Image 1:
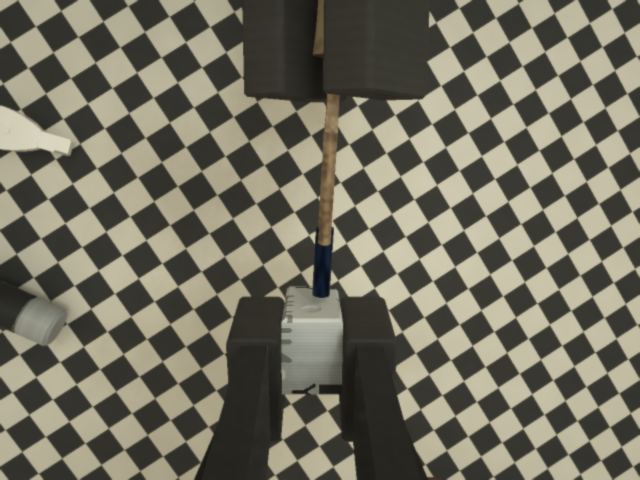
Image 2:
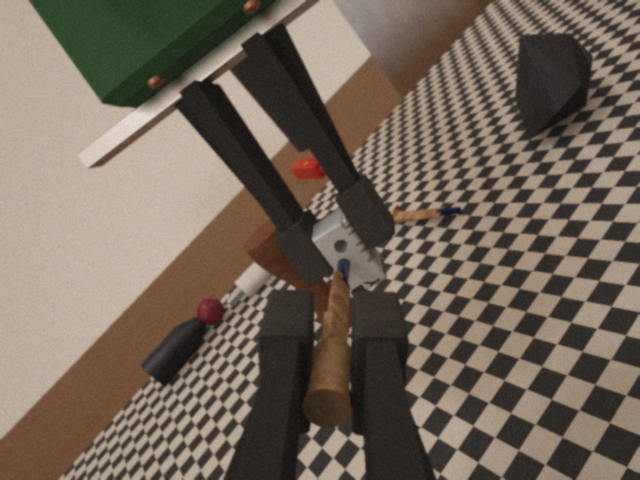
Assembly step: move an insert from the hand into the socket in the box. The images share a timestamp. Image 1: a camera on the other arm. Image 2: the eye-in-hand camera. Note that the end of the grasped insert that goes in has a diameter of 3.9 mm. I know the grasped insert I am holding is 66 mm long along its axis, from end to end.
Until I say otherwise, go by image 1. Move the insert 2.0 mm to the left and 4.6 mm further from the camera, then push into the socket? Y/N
No. That move goes the wrong way. Swing the insert's tail end 3 degrees to the left, pivoting on its tip. Shift the insert 2.0 mm to the left and 4.6 mm nearer to the camera. Then guide it straight in.
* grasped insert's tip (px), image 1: (320, 295)
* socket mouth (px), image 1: (311, 308)
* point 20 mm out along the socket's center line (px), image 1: (311, 213)
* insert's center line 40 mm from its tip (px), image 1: (332, 103)
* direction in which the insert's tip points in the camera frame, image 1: [-0.06, 0.97, 0.24]
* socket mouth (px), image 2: (341, 246)
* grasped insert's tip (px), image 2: (344, 263)
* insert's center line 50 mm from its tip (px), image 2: (332, 358)
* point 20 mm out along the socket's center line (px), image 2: (341, 274)
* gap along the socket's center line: 1.5 mm
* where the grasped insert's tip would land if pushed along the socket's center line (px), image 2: (344, 261)
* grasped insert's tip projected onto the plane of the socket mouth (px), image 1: (320, 301)
